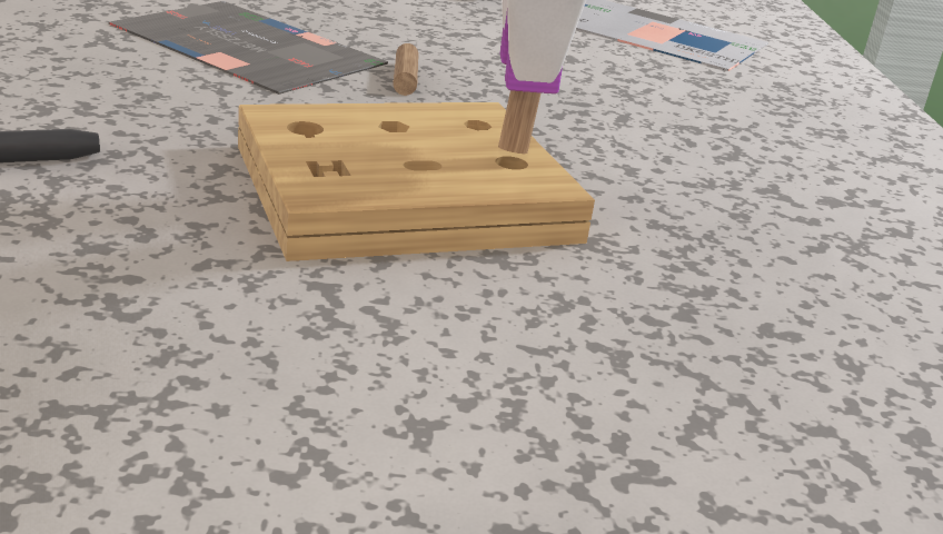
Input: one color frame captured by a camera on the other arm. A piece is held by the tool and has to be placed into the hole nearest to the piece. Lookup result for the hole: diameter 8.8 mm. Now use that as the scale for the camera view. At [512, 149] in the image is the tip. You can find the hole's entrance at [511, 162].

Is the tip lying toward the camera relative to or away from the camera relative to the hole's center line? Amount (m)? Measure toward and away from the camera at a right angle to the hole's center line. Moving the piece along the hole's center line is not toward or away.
away, 0.001 m

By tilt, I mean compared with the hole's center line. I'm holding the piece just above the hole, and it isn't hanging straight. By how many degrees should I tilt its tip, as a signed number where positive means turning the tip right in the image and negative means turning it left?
4.0°

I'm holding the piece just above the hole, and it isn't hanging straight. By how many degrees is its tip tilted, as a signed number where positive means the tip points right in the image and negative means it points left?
-4.0°

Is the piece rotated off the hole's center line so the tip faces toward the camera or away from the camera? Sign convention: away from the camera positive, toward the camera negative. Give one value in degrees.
-11.7

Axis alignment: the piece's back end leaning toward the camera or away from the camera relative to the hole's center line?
away

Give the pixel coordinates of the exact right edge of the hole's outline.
[528, 165]

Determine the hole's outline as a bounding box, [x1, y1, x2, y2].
[495, 156, 528, 169]

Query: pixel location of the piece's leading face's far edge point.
[513, 147]

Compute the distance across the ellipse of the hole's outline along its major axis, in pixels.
33 px

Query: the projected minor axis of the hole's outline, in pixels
13 px

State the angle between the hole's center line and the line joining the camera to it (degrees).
67.5 degrees

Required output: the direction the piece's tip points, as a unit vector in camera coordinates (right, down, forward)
[-0.20, 0.94, 0.28]

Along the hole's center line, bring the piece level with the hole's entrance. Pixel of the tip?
[511, 161]

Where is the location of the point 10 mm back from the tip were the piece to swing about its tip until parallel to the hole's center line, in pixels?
[518, 114]
